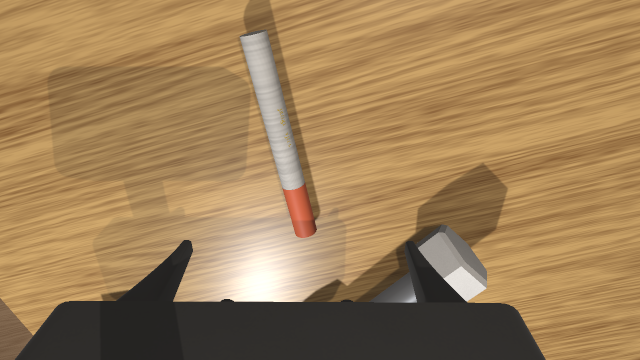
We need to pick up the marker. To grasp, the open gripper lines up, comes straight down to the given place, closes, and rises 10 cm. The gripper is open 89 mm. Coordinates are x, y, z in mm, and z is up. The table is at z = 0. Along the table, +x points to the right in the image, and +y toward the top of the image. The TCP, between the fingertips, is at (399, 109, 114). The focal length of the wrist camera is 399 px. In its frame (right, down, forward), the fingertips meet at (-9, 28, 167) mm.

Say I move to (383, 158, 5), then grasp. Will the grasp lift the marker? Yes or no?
Yes
